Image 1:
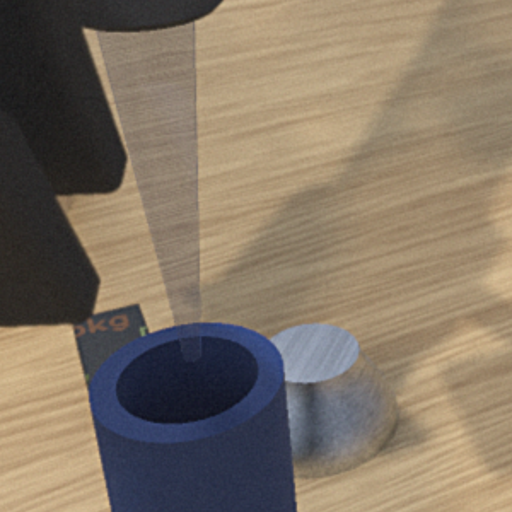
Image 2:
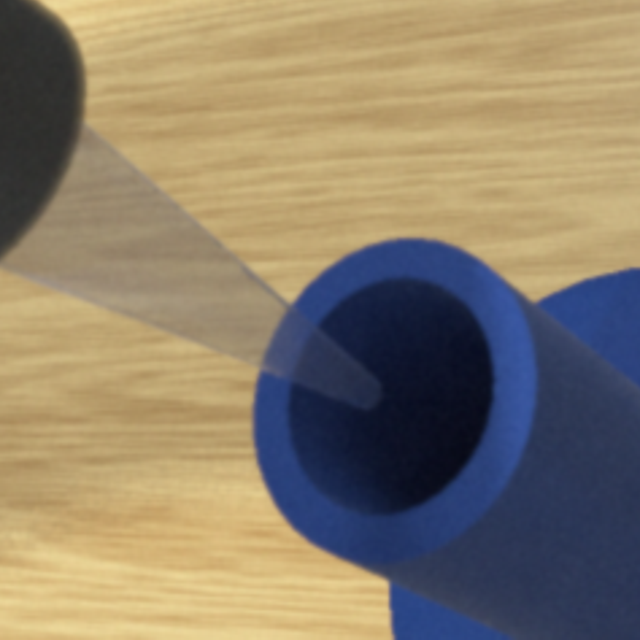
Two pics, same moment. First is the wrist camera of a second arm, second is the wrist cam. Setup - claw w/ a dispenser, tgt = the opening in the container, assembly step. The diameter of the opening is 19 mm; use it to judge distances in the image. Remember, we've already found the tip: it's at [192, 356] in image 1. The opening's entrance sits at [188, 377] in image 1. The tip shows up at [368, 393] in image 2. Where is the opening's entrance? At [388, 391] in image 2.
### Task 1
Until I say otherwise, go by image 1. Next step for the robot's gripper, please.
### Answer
It's lined up and straight, so guide it straight in.
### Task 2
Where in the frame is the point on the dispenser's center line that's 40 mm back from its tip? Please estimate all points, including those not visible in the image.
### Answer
[153, 79]
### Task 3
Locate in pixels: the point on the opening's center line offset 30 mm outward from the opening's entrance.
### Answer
[160, 183]
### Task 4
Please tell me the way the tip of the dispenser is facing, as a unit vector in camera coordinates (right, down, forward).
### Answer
[0.00, 0.89, 0.45]
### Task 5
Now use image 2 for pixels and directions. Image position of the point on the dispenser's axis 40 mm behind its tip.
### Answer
[59, 204]
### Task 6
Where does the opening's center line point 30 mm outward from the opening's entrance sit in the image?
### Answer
[181, 263]
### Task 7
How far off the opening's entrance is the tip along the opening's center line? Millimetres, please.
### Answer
4.2 mm
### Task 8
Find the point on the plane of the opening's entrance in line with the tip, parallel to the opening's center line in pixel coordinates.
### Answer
[393, 408]
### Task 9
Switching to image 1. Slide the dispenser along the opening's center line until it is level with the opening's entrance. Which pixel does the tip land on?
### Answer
[196, 381]
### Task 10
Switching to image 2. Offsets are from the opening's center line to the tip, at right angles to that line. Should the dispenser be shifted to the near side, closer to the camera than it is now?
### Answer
No
